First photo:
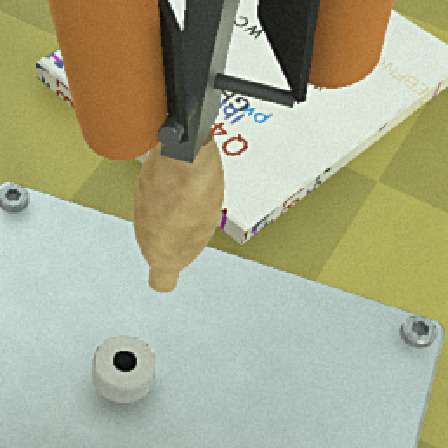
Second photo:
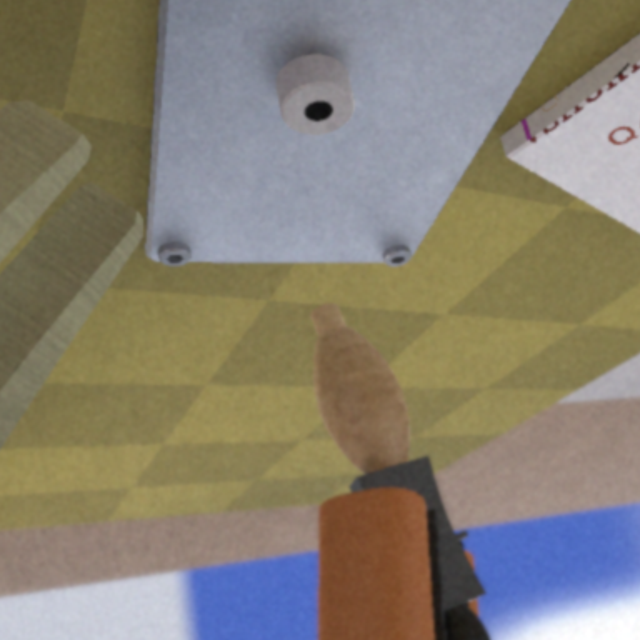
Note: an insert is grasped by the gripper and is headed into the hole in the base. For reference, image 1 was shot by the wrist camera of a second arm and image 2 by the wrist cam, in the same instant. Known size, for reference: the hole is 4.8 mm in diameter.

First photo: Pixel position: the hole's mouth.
(124, 361)

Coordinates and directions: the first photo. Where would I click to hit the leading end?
(162, 282)

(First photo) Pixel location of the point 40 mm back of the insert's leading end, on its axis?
(207, 40)

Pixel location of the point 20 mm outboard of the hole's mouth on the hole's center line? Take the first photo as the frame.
(134, 302)

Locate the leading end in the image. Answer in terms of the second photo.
(324, 310)

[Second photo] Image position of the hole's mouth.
(318, 111)

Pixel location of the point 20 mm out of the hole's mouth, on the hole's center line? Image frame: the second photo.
(340, 217)

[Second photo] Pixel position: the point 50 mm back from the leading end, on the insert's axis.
(450, 622)

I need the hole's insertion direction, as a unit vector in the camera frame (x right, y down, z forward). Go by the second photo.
[-0.21, -0.94, 0.28]

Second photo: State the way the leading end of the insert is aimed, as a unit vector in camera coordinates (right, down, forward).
[-0.38, -0.89, 0.24]

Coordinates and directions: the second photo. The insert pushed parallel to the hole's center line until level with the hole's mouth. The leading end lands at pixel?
(289, 129)

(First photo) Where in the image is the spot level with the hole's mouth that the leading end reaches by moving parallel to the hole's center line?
(141, 386)

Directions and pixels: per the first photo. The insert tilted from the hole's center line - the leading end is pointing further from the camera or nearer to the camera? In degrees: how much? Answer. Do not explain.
Nearer, 10°

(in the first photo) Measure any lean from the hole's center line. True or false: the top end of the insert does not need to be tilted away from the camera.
True

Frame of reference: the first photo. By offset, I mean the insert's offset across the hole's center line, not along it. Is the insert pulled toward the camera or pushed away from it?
pulled

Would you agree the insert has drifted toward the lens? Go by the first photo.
Yes

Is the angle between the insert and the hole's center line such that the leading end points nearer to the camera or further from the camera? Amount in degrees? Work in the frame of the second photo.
Nearer, 1°
